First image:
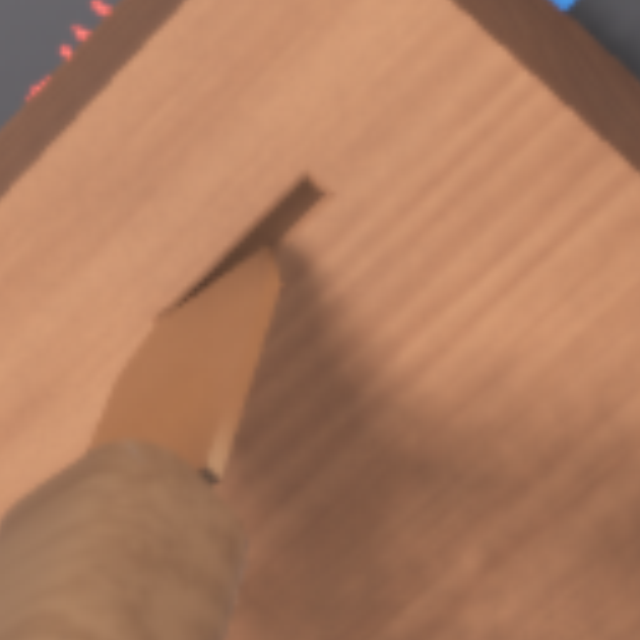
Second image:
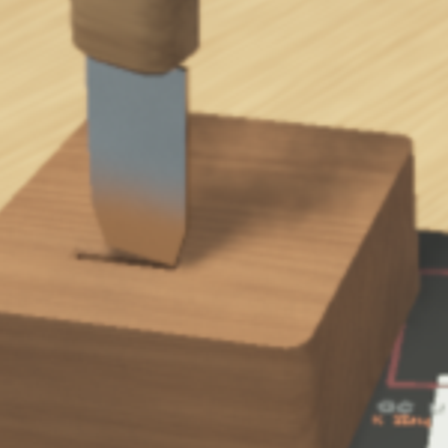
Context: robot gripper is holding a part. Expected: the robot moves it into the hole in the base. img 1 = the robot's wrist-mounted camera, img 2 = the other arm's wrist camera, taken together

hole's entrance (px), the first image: (242, 259)
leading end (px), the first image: (212, 288)
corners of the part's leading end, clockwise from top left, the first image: (155, 323), (266, 245), (271, 251), (161, 329)
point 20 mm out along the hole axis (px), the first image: (229, 353)
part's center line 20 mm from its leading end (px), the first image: (171, 403)
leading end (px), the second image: (140, 254)
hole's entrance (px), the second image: (125, 258)
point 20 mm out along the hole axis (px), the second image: (107, 157)
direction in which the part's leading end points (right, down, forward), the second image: [-0.16, 0.77, 0.62]
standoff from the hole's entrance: 1.6 mm
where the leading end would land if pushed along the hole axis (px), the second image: (142, 262)
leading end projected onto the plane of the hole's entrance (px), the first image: (213, 281)
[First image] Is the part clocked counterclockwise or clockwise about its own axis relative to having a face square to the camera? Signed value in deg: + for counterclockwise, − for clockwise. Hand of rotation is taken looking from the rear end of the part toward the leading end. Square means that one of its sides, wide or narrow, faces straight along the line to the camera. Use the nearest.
-31.6
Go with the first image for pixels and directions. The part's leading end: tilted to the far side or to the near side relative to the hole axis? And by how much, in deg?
6.2° to the near side
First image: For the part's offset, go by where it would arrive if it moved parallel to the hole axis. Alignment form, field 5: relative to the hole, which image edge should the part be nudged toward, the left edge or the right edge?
Right edge
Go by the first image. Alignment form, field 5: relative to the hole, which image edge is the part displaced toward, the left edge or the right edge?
Left edge
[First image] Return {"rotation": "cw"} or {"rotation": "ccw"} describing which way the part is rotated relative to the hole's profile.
{"rotation": "cw"}
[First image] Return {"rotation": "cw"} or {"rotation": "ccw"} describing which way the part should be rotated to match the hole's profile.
{"rotation": "ccw"}
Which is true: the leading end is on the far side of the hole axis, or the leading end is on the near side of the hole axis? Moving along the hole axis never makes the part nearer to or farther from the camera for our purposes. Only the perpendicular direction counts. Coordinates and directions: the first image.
far side
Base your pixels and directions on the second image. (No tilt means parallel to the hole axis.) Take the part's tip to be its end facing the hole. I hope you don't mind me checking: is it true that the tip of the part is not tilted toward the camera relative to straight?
Yes
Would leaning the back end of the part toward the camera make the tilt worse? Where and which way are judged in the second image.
Yes
